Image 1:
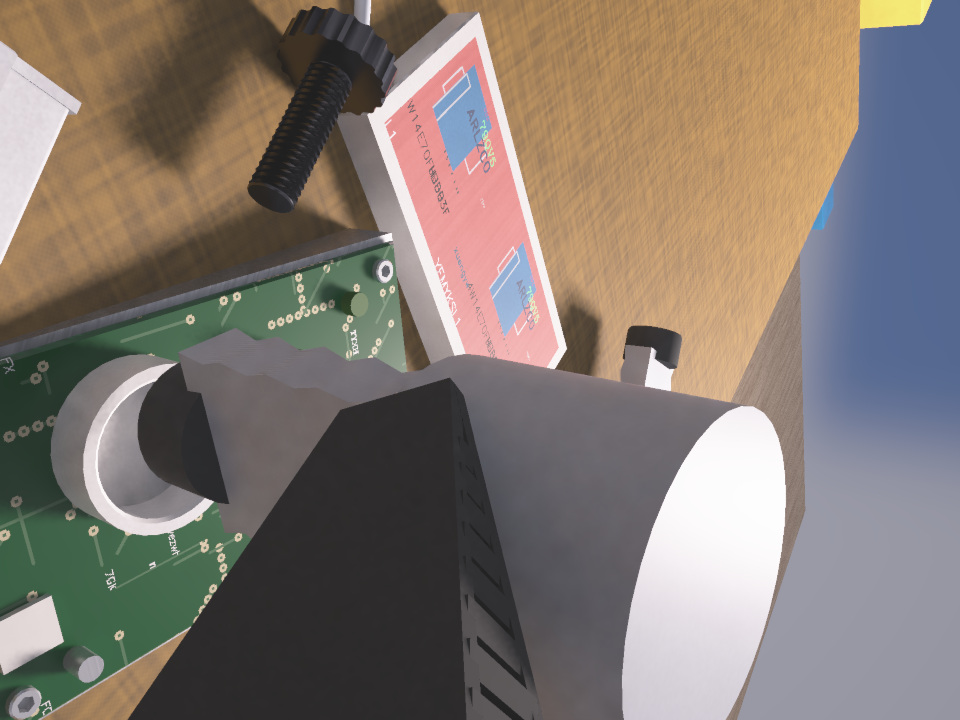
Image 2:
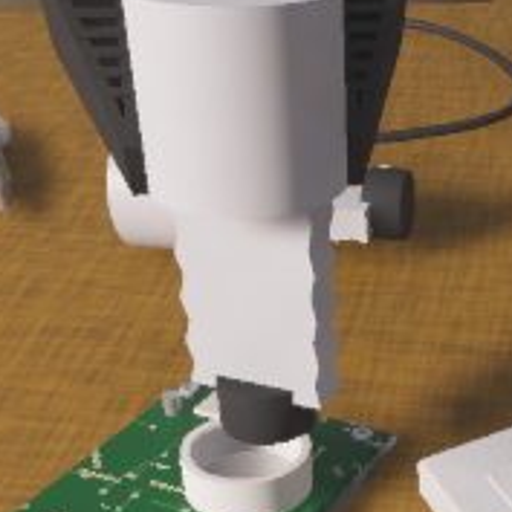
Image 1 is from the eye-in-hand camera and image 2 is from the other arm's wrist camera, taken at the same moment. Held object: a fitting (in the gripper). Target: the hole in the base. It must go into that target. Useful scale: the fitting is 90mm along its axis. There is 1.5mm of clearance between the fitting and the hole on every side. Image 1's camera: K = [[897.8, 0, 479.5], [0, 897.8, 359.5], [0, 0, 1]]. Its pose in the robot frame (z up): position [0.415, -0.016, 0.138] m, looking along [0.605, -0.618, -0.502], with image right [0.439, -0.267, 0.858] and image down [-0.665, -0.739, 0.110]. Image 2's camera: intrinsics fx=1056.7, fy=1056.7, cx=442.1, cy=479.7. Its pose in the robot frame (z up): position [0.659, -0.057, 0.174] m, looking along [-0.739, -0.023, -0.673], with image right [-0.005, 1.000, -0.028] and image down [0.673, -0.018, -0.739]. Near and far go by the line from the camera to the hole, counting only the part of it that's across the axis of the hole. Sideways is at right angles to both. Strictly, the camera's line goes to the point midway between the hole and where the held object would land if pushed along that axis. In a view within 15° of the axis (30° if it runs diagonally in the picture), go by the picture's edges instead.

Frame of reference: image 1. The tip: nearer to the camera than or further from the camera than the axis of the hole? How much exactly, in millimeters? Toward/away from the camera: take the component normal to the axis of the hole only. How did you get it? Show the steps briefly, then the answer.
Image 1: tip at [194, 420], hole at [167, 449]
Image 2: tip at [269, 420], hole at [245, 446]
Let g be the gap along the axis, d the offset away from image 1's camera, and s the offset downward in image 1
s ≈ -6.0 mm
In image 1 it looks 2.1 mm out along the axis: 0.59 g + 0.81 d + 0.03 s = 2.1
In image 2 it looks 5.4 mm out along the axis: 0.84 g - 0.16 d + 0.52 s = 5.4
Solving: g = 9.4 mm, d = -4.0 mm
Answer: nearer, 4.0 mm

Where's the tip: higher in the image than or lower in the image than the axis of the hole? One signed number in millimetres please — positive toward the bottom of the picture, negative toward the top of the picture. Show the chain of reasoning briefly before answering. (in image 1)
Tip at [194, 420], hole at [167, 449]
Gap along the axis ≈ 9.4 mm
Pushed straight in, it lands at [161, 409]
Its miss has a component of 36.1 px toward the top of the picture
Scale that way ≈ 6.02 px/mm
Offset = 36.1 / 6.02 = 6.0 mm
Answer: -6.0

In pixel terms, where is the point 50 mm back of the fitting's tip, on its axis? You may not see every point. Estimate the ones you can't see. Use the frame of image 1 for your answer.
[425, 495]

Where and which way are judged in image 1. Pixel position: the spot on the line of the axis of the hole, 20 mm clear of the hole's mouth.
[240, 476]

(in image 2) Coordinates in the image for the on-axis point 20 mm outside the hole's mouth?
[238, 370]

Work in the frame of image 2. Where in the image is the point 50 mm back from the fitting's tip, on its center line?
[251, 203]

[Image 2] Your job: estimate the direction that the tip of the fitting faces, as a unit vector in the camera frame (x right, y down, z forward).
[-0.02, 0.82, 0.58]

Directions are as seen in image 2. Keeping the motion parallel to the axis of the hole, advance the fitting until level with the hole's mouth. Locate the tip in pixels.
[272, 455]
